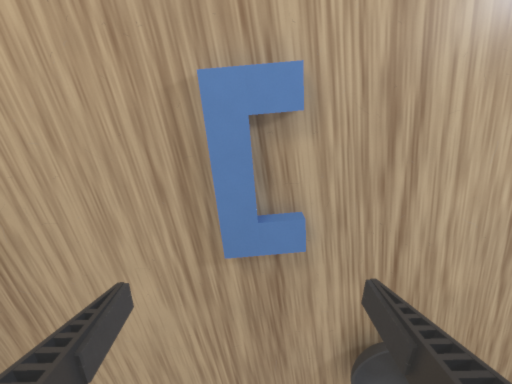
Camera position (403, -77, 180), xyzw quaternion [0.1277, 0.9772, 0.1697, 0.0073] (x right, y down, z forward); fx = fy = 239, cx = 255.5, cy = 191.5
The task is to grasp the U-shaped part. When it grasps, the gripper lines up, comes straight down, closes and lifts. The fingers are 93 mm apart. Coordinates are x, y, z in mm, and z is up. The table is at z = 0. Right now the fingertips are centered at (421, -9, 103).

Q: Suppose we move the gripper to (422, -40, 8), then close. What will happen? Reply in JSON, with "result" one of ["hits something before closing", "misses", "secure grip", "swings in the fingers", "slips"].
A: {"result": "secure grip"}

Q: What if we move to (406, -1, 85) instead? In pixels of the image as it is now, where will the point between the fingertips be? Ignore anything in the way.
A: (285, 270)

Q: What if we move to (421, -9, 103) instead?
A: (251, 292)
